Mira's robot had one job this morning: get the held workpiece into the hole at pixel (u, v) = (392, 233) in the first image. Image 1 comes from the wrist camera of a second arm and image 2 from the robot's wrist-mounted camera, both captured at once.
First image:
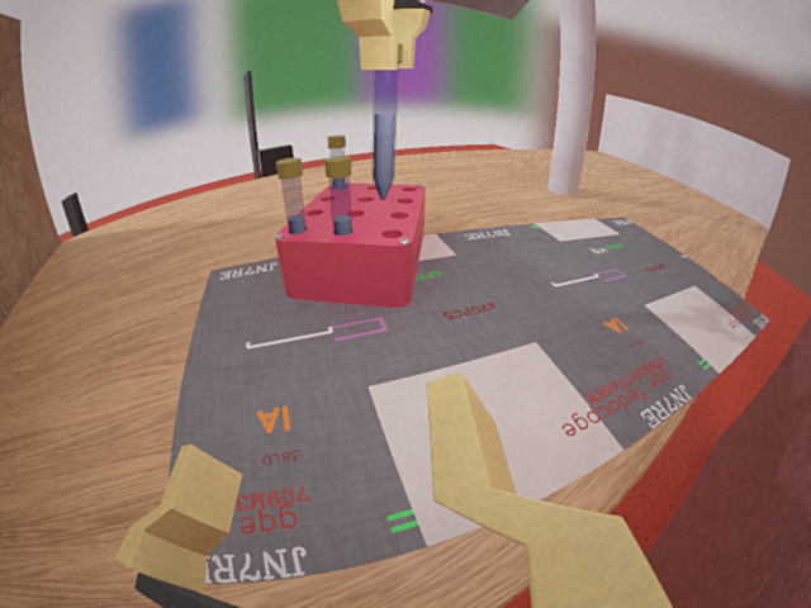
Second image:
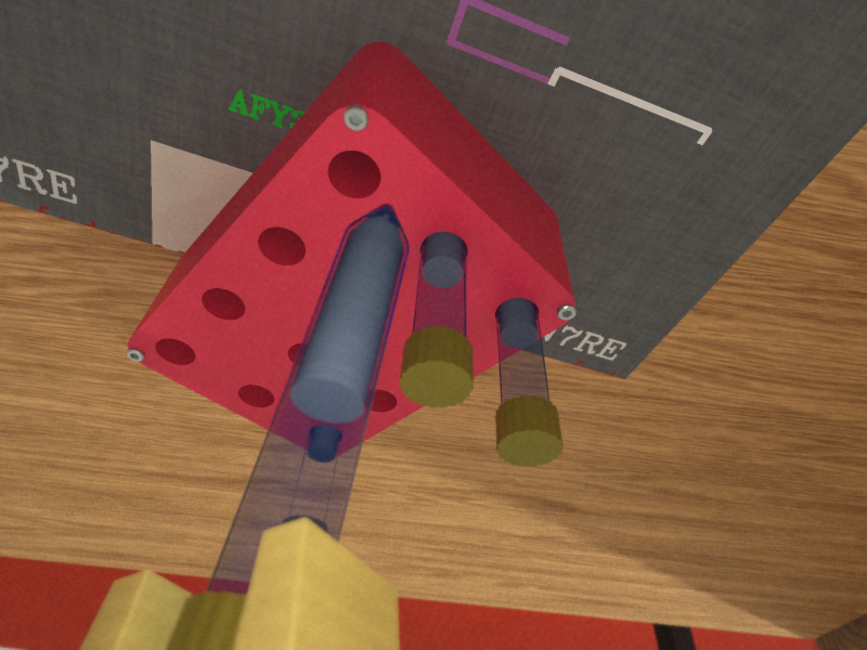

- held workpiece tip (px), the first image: (382, 199)
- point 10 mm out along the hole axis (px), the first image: (392, 221)
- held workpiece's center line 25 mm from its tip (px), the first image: (383, 162)
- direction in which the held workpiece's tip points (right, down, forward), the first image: [-0.04, 0.86, 0.51]
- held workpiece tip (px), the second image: (386, 210)
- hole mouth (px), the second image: (354, 175)
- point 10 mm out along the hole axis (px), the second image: (349, 192)
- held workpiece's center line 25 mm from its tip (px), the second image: (365, 278)
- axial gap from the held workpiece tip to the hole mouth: 32.7 mm
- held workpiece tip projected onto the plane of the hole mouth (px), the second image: (399, 148)
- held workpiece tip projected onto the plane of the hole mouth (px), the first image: (383, 242)

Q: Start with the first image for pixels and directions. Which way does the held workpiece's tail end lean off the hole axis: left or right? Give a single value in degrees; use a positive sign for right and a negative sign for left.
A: +2

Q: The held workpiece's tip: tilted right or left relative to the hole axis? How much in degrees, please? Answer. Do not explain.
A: 2° left

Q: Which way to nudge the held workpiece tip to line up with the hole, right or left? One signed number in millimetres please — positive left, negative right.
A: -6.2

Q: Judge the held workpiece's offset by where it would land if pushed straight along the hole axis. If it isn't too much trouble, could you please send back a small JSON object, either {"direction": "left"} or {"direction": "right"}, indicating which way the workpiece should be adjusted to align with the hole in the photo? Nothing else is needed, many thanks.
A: {"direction": "right"}

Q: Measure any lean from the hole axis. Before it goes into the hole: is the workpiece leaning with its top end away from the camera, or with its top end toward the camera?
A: away

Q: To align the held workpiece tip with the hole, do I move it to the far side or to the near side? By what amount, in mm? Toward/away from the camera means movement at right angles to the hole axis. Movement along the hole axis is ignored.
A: 15.2 mm to the far side

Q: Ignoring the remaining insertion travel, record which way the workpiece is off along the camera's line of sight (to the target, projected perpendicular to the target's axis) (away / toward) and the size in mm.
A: Toward, 15.2 mm

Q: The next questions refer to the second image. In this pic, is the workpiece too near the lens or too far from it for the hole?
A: Too near

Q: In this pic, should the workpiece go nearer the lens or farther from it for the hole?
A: Farther
